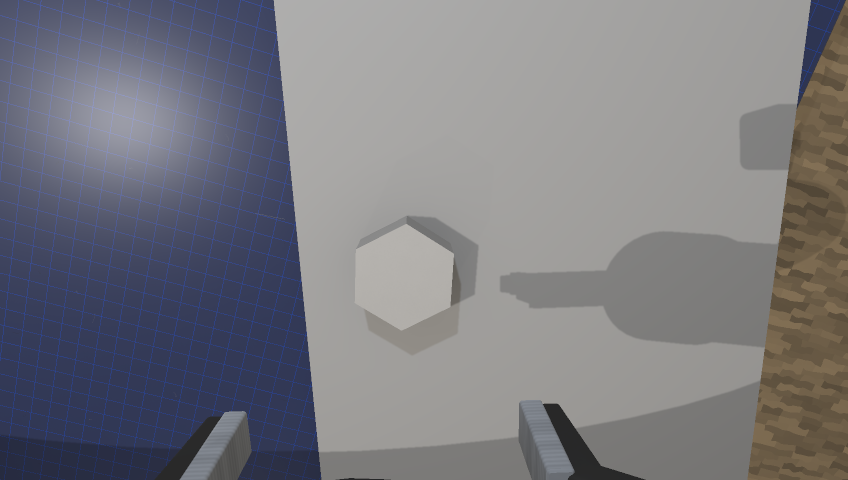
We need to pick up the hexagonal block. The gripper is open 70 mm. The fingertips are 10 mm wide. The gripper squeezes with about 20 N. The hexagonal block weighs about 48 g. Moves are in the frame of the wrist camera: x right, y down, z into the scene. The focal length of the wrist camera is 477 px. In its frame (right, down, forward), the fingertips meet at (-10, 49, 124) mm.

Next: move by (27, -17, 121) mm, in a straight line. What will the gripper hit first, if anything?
Nothing

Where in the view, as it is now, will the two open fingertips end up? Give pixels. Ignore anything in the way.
(387, 303) and (524, 298)

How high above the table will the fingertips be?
32 mm

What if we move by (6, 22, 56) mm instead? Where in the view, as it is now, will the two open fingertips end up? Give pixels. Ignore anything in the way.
(319, 430) and (504, 423)

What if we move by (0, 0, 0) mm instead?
(249, 431) and (518, 421)

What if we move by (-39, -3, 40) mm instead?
(178, 374) and (381, 367)

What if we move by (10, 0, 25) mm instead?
(310, 399) and (534, 391)

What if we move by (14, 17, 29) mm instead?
(324, 449) and (542, 441)

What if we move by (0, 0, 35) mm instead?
(288, 390) and (497, 382)
